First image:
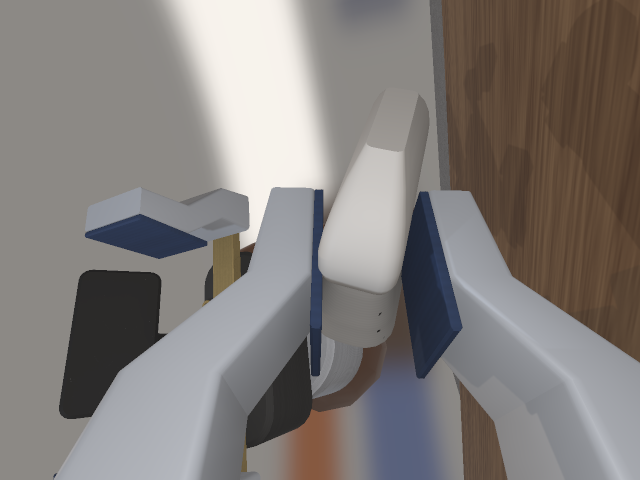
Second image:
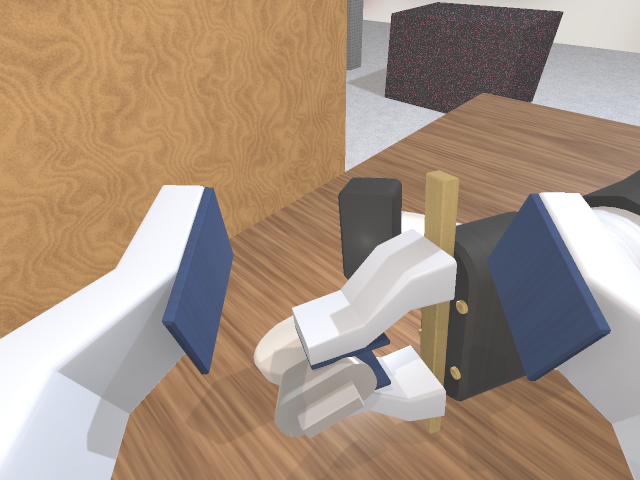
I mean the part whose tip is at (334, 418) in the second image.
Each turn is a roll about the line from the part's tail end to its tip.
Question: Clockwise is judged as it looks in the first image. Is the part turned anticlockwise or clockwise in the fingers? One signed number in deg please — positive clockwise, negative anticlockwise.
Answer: 16
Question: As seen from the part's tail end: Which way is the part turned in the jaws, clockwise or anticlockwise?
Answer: clockwise
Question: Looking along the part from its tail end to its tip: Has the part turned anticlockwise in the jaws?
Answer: no
